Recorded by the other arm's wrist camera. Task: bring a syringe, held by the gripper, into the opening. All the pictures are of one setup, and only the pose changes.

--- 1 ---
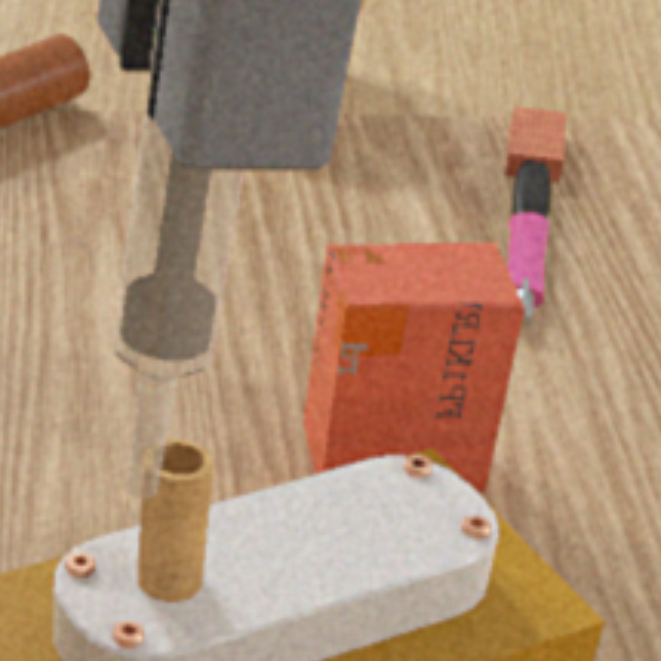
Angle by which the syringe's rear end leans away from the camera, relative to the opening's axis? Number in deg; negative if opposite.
5
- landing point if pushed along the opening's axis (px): (141, 492)

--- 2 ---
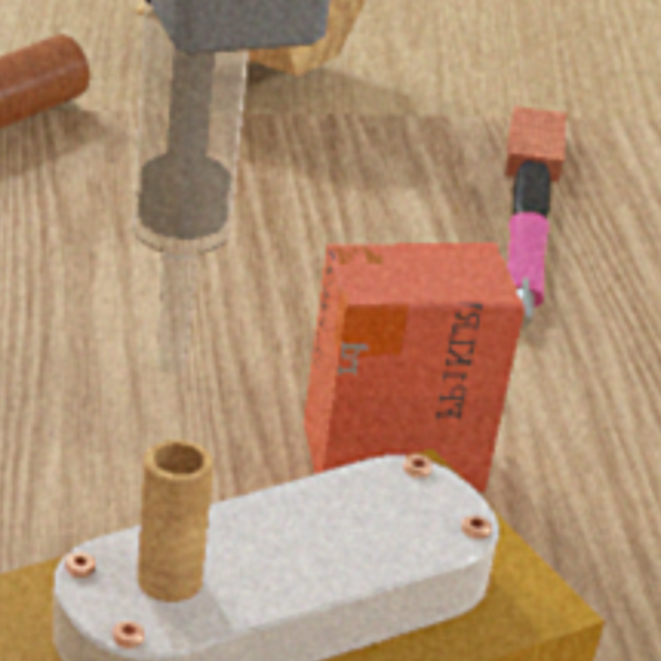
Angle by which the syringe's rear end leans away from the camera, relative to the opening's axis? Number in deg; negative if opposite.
0
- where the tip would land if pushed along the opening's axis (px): (167, 428)

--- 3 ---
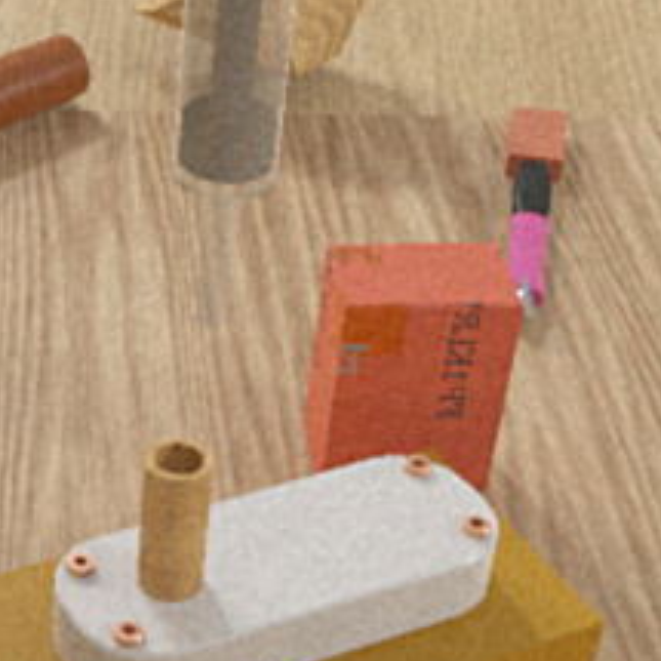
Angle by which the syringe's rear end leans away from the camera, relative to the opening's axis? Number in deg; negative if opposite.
-1
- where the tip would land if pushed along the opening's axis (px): (198, 456)

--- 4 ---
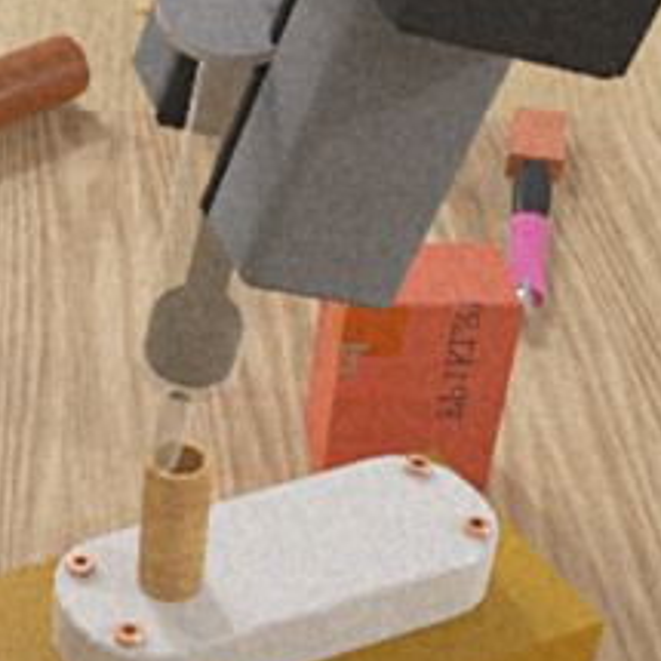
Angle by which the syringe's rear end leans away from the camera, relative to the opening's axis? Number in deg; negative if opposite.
-16
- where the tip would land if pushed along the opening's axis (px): (160, 478)

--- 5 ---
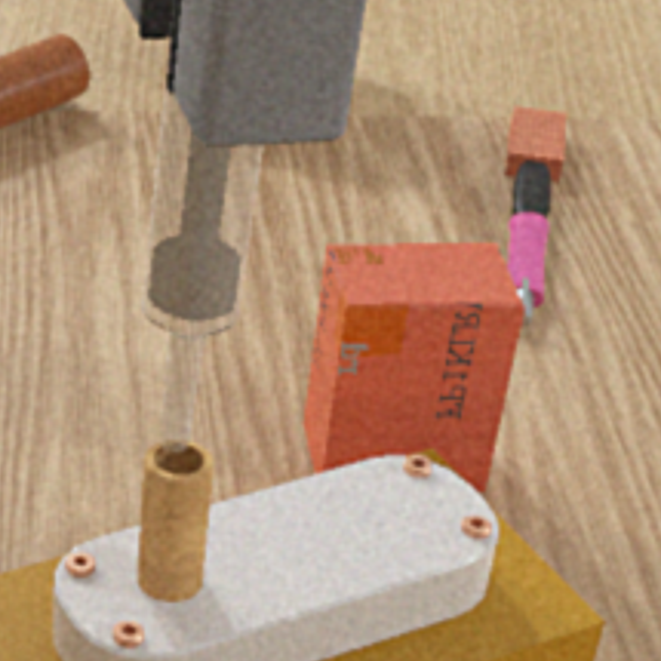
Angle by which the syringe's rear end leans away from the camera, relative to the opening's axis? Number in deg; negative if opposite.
2
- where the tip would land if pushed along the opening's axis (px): (173, 448)

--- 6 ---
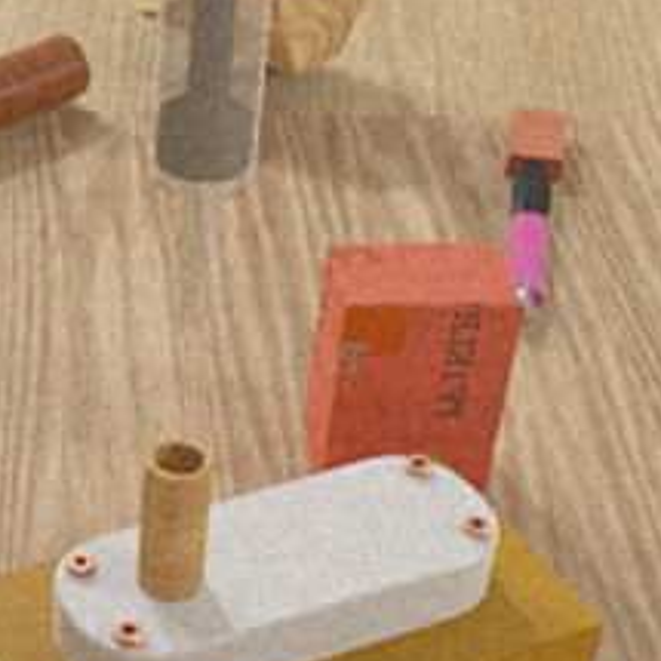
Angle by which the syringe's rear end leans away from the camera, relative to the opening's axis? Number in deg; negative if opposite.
0
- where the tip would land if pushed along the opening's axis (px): (179, 459)

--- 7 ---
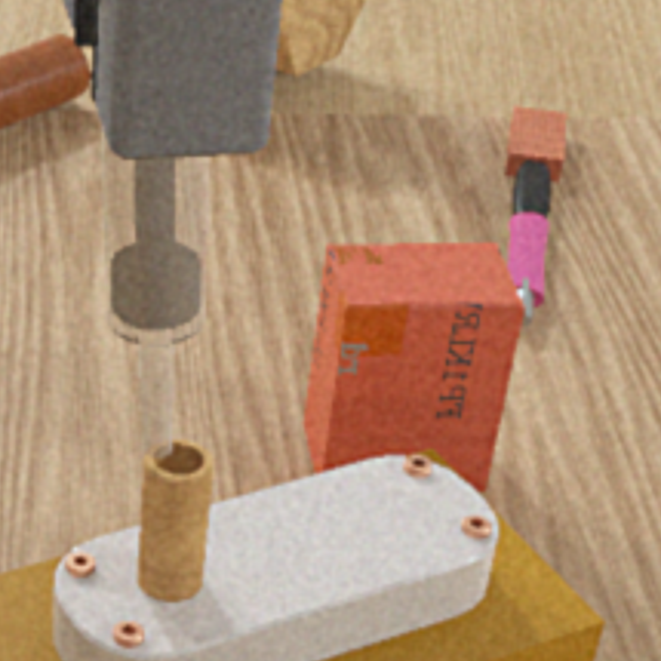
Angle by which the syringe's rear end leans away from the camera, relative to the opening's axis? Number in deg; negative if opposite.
-1
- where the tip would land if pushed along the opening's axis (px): (155, 467)

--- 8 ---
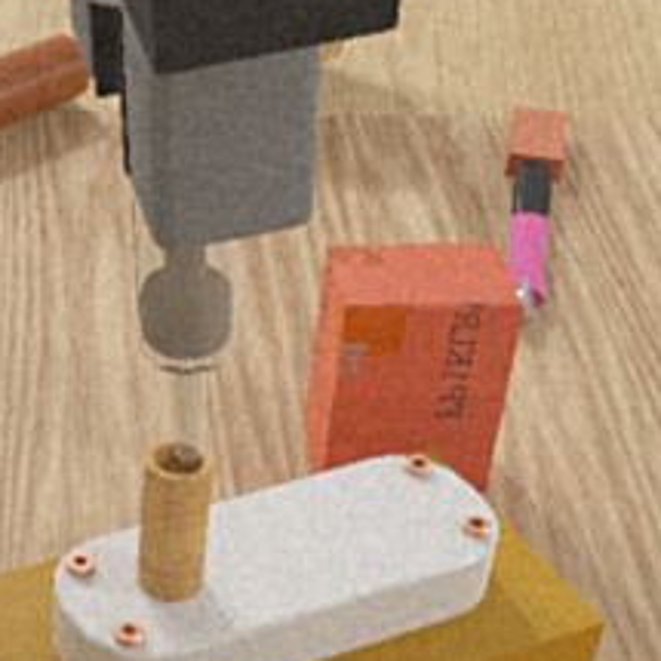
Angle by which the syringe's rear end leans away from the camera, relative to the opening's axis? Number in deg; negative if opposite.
-11
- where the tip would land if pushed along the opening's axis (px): (188, 463)
